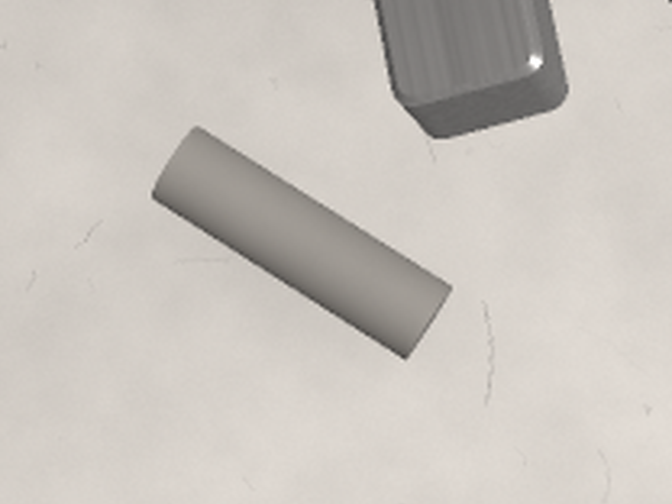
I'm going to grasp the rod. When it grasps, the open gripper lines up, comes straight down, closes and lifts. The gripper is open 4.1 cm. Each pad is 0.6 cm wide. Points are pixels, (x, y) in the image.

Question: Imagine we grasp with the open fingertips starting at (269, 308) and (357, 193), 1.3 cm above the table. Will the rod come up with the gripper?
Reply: Yes.
